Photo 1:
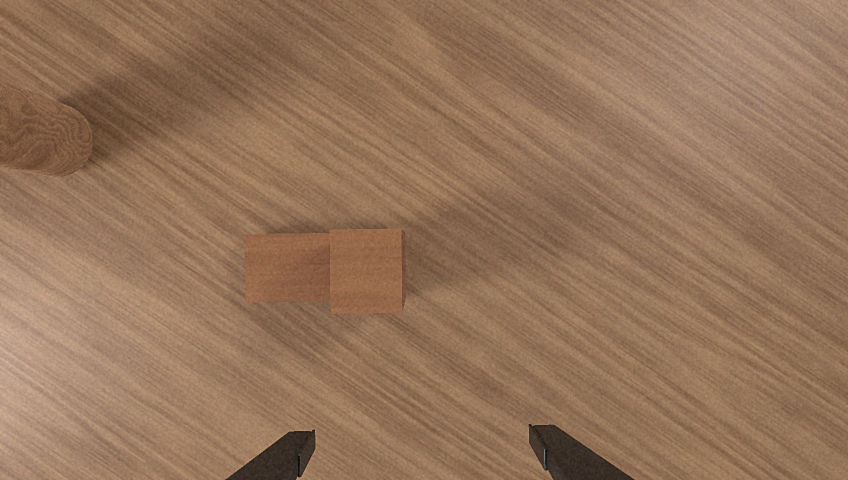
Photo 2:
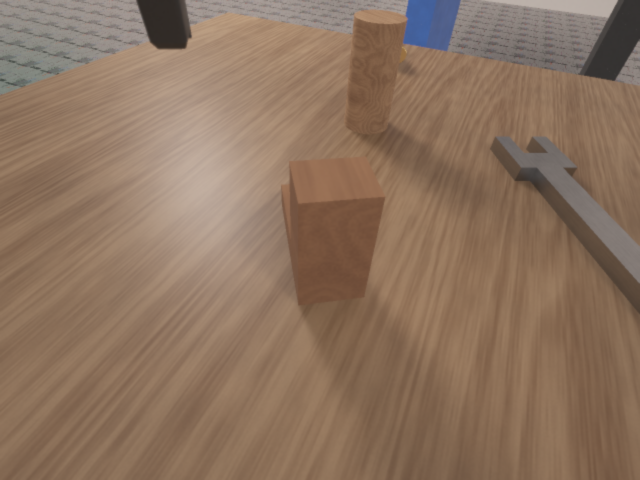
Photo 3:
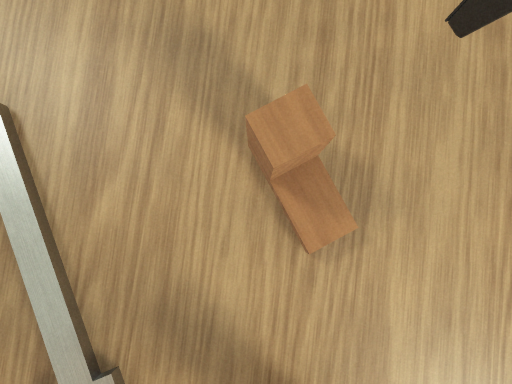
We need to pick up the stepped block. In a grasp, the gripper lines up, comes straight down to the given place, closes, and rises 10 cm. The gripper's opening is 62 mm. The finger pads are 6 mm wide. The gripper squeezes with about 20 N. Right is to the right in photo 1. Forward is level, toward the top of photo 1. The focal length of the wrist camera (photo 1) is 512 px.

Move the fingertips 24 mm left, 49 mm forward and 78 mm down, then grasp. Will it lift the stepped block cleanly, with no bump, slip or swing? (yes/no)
yes

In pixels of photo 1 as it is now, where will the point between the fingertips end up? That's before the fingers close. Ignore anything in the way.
(366, 260)
